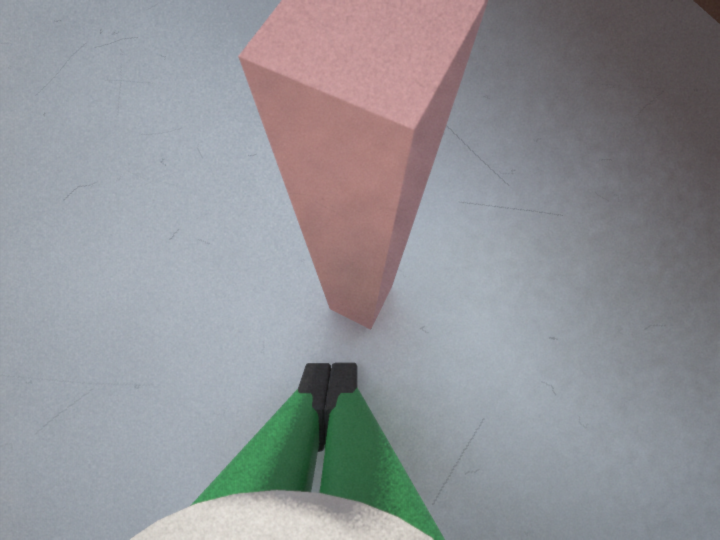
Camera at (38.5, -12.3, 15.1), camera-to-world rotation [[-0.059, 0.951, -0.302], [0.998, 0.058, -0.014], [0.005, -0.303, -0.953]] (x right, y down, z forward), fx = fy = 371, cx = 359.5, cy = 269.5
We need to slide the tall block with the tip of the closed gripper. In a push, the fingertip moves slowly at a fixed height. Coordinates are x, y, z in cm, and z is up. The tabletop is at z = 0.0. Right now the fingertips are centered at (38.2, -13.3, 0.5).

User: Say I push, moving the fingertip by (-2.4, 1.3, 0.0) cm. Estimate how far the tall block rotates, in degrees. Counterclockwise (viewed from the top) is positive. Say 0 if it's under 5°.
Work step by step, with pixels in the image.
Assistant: The push goes from (331, 380) to (369, 318).
In the image, it goes mostly up.
The center of mass is at (363, 243). Projected to the push's height, it's at (361, 294).
The push's line passes right of the center of mass.
Pushing up, right of the center of mass, turns it counterclockwise.
Answer: 28
